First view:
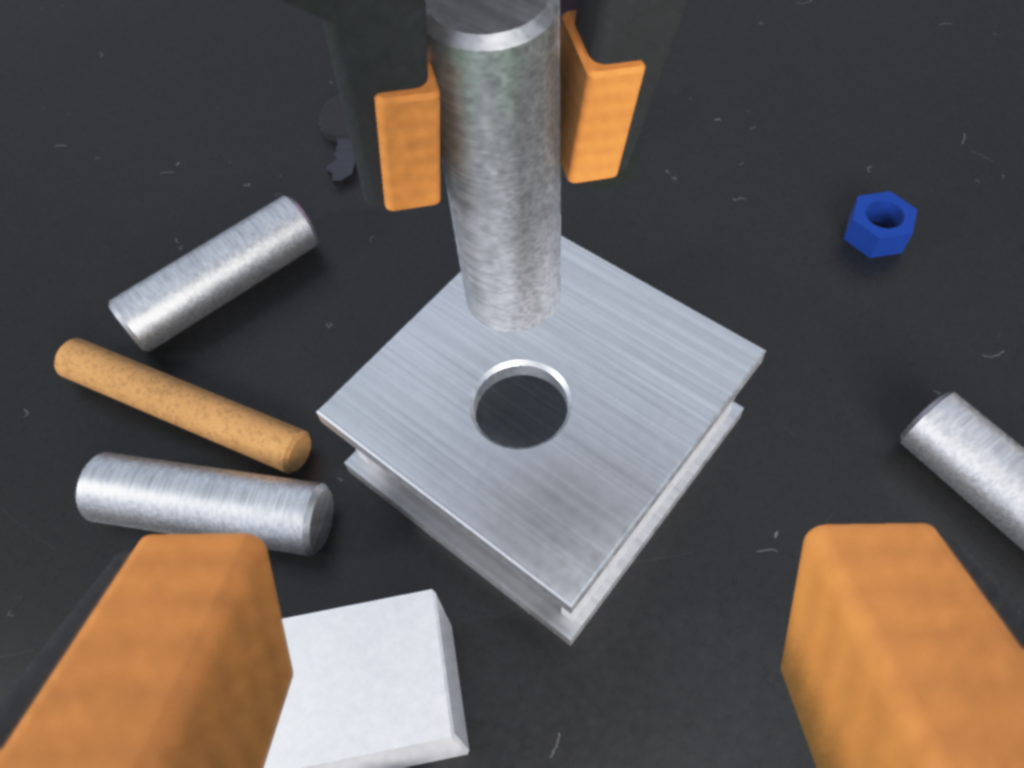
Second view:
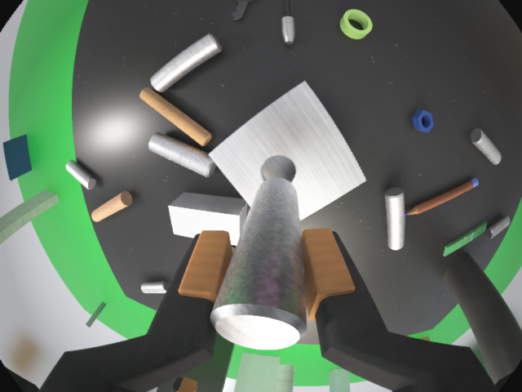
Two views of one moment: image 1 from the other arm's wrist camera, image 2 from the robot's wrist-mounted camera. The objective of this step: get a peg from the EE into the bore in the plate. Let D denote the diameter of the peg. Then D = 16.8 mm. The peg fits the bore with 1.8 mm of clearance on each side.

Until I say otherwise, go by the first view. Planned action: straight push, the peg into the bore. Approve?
Yes. It's lined up and straight, so slide it straight in.
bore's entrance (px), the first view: (520, 403)
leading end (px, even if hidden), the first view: (513, 297)
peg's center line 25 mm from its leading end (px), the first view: (504, 196)
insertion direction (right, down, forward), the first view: [0.06, 0.51, 0.86]
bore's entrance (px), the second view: (278, 172)
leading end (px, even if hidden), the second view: (276, 196)
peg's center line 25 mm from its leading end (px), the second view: (272, 230)
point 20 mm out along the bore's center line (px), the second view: (276, 184)
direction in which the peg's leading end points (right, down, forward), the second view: [0.13, -0.41, 0.91]
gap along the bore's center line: 36.0 mm
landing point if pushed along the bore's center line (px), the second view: (280, 170)
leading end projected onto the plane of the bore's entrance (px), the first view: (522, 398)
